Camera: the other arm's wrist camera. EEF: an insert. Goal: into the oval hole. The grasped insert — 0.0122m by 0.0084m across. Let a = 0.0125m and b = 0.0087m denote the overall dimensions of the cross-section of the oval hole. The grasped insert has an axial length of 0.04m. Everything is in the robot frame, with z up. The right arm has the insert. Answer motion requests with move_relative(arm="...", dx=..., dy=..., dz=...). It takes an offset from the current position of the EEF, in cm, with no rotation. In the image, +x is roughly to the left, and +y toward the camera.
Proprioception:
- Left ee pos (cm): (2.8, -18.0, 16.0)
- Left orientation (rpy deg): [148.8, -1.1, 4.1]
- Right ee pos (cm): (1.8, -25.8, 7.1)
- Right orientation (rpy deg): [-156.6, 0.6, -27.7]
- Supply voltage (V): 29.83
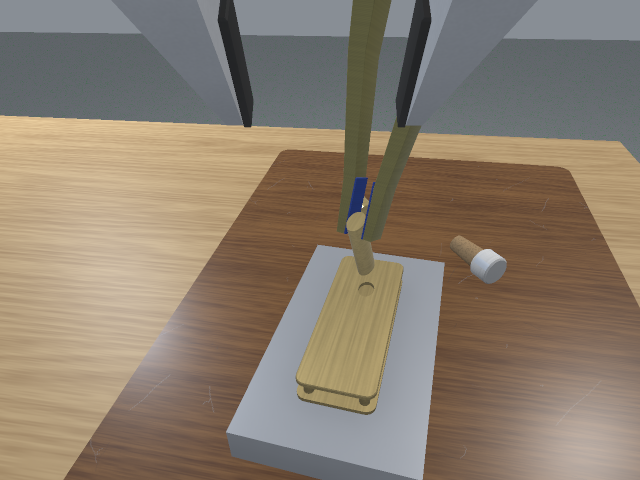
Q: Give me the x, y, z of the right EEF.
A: (1.8, -25.8, 7.1)

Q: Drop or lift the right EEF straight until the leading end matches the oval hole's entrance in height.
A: move_relative(arm="right", dx=0.0, dy=0.0, dz=-1.2)
